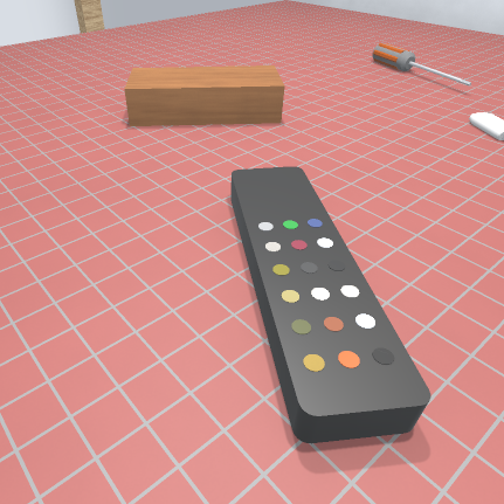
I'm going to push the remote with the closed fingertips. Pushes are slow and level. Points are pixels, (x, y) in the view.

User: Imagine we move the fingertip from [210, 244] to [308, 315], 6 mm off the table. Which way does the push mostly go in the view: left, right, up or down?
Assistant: right

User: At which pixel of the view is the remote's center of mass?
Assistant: [299, 265]

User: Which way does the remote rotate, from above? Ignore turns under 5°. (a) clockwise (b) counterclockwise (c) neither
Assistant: b
